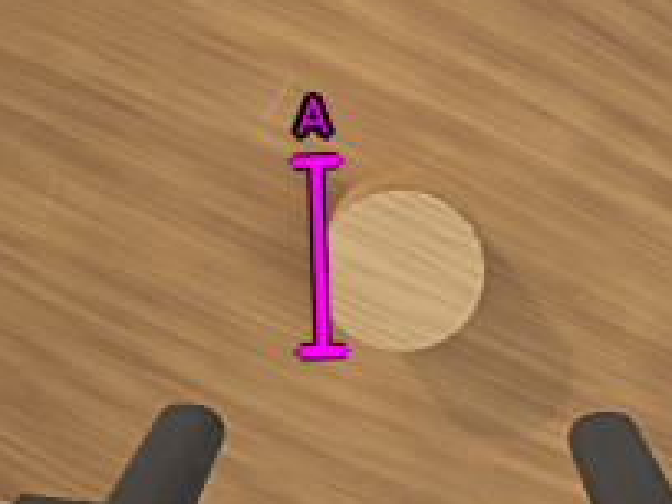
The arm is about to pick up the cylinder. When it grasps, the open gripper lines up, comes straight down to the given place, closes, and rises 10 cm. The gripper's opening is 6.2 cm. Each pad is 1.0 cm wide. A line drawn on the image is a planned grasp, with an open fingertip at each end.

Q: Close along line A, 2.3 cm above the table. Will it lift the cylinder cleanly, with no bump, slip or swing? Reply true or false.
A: false
